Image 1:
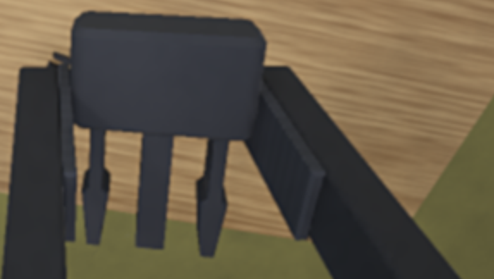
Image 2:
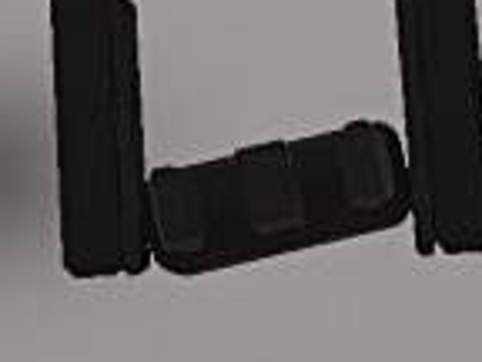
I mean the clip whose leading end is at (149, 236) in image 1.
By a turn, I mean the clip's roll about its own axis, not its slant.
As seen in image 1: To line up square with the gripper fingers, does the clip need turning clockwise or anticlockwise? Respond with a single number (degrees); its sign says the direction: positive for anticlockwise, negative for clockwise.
9

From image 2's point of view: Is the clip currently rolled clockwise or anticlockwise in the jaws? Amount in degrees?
9 deg anticlockwise

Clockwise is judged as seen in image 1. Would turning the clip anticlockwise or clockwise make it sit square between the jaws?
anticlockwise

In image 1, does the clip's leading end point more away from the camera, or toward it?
away
